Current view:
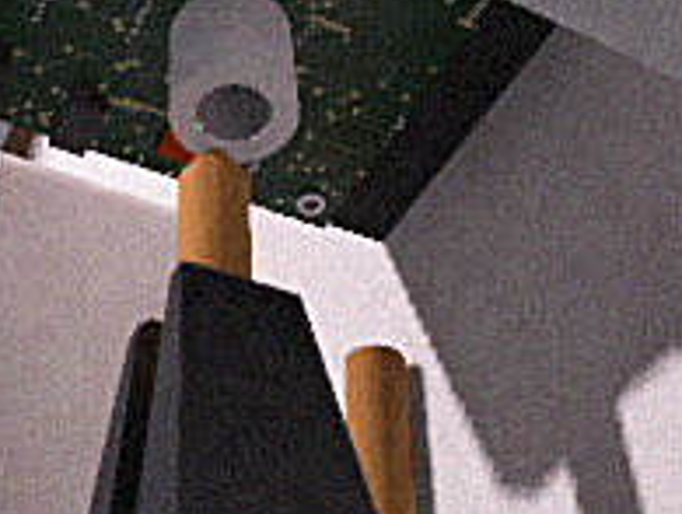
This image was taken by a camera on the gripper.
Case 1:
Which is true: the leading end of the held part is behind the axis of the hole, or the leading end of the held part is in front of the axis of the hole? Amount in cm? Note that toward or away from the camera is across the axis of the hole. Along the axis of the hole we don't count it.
behind, 0.4 cm
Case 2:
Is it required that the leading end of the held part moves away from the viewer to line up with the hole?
no
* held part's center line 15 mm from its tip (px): (213, 241)
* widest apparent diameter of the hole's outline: 73 px
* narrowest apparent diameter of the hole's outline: 56 px
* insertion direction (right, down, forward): [-0.02, -0.68, 0.74]
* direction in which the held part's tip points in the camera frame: [0.01, -0.73, 0.69]
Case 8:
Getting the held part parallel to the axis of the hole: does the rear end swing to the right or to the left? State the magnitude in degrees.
right, 1.8 degrees
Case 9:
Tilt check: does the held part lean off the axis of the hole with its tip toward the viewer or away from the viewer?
toward
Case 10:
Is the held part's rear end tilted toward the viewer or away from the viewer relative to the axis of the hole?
away
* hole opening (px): (234, 114)
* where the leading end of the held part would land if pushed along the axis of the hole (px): (214, 140)
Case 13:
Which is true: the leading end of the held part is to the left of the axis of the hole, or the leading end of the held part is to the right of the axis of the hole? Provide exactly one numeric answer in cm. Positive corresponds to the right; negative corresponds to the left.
-0.3
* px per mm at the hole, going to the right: 7.9
